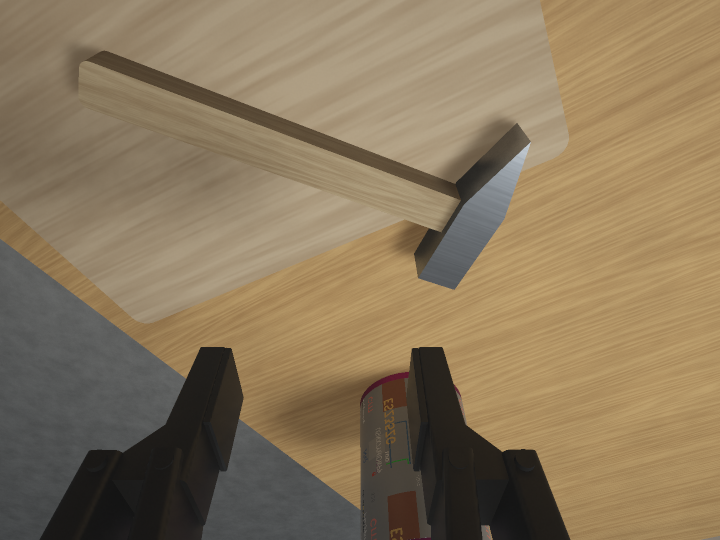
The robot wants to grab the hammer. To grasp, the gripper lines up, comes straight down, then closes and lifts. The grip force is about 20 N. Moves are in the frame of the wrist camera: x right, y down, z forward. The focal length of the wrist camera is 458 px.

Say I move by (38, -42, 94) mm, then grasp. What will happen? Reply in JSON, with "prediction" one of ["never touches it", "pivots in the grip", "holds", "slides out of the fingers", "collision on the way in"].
{"prediction": "collision on the way in"}
